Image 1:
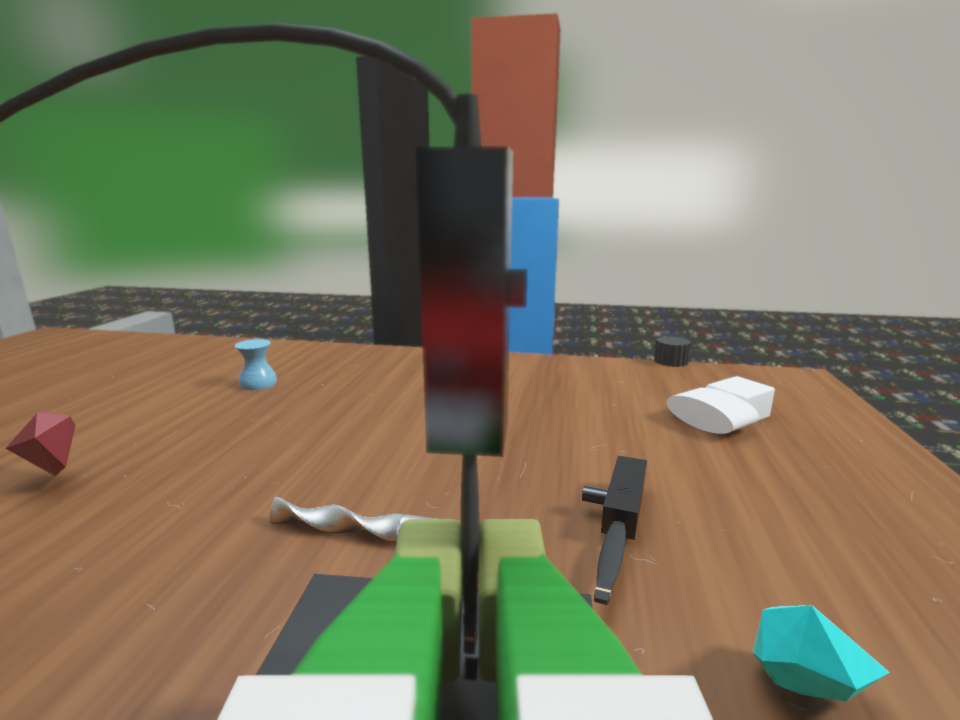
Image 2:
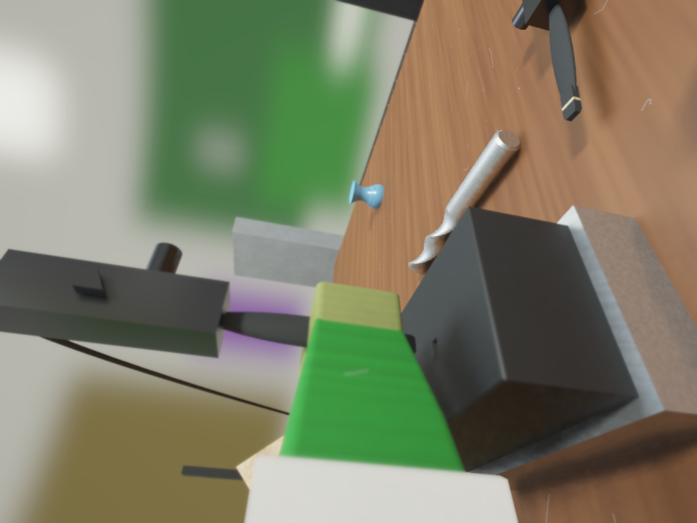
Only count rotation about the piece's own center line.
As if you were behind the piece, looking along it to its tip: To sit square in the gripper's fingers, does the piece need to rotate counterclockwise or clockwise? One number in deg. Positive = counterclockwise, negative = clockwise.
6

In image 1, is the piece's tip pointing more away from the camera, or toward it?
away
